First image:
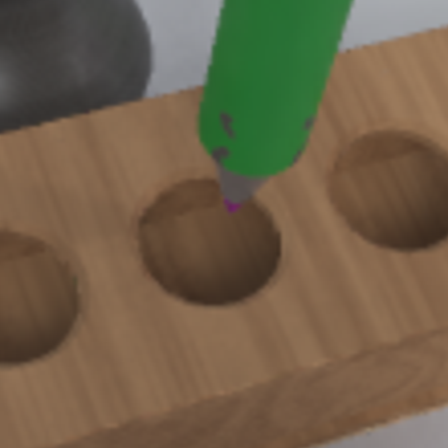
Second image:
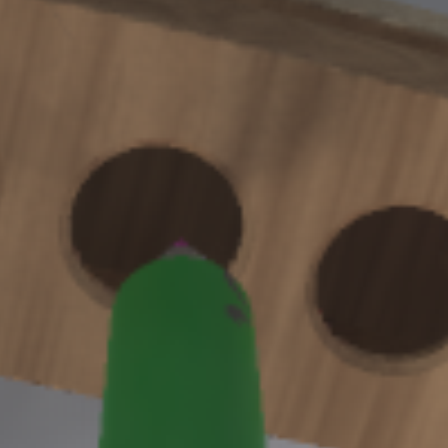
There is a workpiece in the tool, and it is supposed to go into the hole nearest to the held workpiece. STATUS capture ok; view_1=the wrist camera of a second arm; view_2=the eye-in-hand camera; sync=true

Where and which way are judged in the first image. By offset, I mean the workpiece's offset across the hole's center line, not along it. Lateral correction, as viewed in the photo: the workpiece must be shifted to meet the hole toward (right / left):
Left
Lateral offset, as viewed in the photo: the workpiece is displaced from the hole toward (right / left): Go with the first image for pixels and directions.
Right
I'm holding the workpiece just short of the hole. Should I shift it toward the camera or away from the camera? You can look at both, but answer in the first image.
I should shift it toward the camera.
